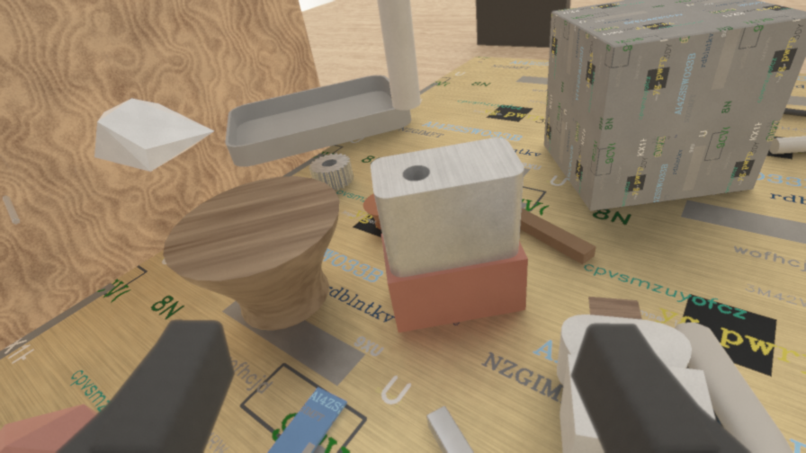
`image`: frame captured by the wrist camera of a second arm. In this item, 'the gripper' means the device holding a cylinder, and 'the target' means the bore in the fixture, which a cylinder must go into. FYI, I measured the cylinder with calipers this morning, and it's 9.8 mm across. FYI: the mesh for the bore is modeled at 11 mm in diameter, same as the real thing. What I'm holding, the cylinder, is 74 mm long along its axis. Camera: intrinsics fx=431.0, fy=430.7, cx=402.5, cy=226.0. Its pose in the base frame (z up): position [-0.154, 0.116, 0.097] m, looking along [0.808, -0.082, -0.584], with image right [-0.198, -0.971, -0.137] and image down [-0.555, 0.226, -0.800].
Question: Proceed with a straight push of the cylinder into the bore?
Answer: Yes. It's lined up and straight, so push it straight in.

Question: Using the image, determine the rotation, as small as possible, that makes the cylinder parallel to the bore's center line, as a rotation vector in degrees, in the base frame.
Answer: [0, 0, 0]

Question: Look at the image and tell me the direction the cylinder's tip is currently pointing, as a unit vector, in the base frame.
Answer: [0.09, -0.01, -1.00]

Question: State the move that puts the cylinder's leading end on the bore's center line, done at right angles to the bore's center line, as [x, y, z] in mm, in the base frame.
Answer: [-0.3, -0.1, 0.0]

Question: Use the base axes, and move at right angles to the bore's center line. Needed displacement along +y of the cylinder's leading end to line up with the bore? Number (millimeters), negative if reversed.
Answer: 0
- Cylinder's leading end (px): (406,103)
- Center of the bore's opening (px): (416,173)
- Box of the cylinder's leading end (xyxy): [392, 97, 420, 110]
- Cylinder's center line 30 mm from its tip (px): (395,11)
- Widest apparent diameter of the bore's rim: 28 px
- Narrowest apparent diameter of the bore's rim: 16 px
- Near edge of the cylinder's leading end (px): (407,109)
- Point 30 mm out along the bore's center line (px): (406,101)
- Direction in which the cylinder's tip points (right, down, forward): [0.12, 0.75, 0.65]
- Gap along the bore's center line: 29 mm
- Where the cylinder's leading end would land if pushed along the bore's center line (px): (415,172)
